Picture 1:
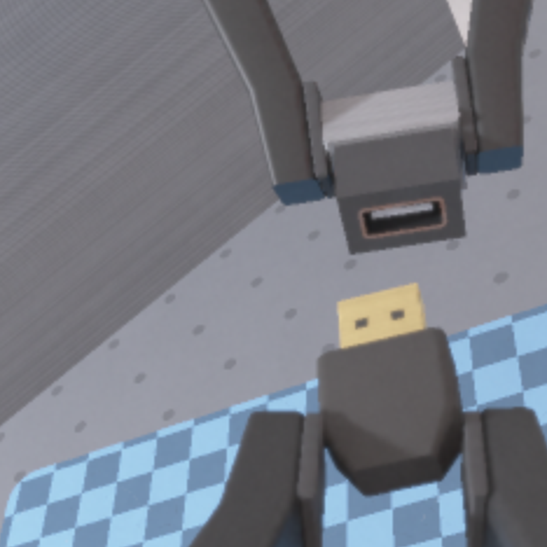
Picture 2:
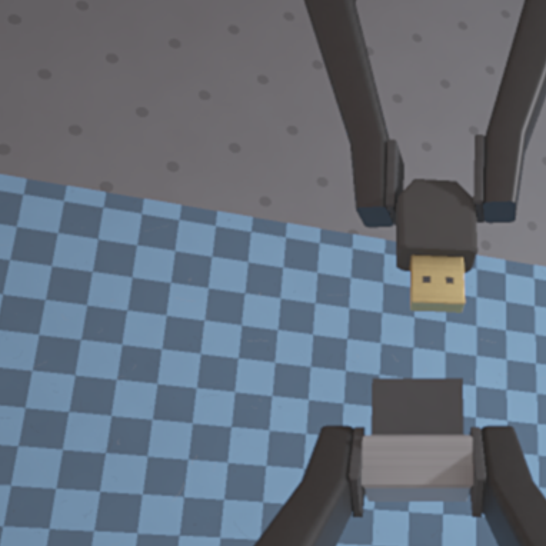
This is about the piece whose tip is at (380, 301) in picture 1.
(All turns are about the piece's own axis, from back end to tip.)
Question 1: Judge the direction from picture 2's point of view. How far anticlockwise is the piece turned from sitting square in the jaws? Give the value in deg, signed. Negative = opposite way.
-14
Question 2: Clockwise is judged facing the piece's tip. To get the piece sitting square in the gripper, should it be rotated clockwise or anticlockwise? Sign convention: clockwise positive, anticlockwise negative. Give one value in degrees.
-14
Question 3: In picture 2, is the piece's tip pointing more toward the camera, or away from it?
Toward
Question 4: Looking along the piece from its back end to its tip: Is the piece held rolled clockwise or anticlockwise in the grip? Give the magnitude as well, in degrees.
Anticlockwise, 14 degrees
